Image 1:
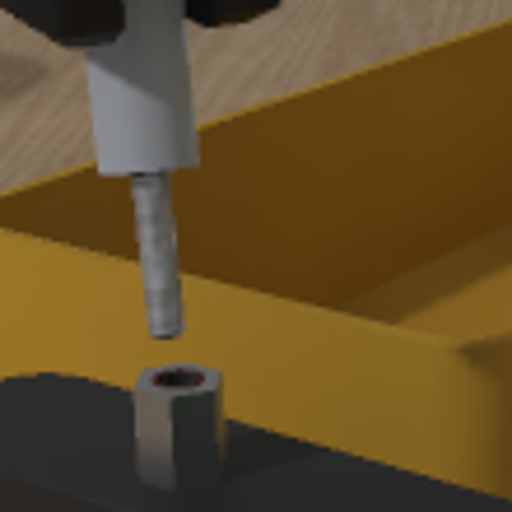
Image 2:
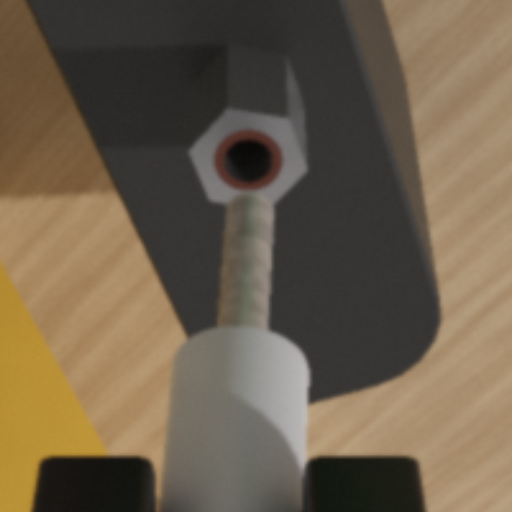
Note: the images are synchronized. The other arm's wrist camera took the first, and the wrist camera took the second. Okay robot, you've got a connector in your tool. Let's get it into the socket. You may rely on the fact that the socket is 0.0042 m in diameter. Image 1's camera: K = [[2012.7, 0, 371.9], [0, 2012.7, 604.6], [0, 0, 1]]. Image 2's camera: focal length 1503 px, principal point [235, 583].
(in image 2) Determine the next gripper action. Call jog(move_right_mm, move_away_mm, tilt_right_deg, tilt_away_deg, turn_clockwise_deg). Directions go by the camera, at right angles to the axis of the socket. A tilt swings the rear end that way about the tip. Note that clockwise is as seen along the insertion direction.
jog(-0.1, -1.6, 3, -12, 0)
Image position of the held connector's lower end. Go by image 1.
[167, 337]
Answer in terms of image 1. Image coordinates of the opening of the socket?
[178, 379]
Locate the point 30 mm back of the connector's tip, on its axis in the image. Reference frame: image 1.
[136, 50]
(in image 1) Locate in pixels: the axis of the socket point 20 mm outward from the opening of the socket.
[168, 199]
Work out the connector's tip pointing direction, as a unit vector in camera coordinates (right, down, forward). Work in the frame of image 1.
[0.08, 0.95, 0.29]
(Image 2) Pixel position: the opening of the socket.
[248, 160]
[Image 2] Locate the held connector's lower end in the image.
[250, 205]
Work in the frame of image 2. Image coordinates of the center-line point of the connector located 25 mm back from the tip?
[235, 443]
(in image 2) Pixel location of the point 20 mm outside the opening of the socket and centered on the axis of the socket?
[249, 300]
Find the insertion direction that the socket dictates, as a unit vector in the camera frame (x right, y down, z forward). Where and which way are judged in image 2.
[0.00, -0.73, 0.69]
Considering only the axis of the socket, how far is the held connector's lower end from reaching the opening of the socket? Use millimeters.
4.4 mm
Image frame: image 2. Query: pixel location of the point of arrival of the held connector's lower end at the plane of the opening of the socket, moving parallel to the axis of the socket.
[249, 176]
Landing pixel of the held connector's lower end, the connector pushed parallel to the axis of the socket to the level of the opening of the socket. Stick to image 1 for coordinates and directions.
[169, 375]
